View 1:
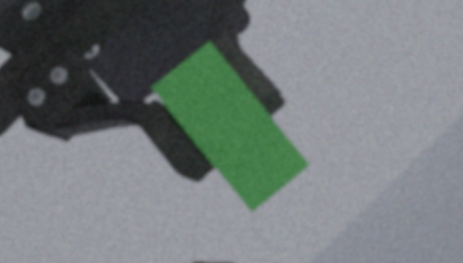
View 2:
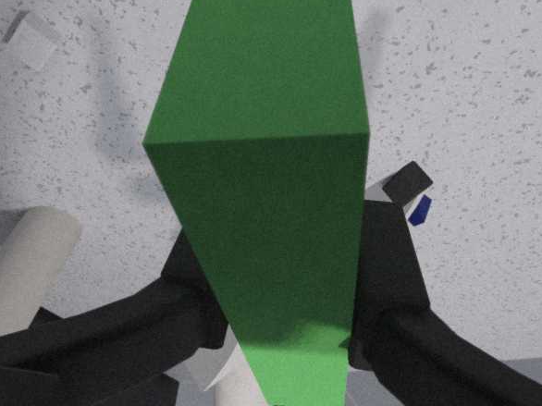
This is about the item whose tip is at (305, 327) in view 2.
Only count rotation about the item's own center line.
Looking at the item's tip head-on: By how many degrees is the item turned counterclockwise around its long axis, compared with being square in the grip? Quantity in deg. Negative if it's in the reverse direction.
-3

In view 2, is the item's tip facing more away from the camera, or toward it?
Away

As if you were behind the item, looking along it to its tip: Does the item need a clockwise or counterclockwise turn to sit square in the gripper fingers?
Clockwise
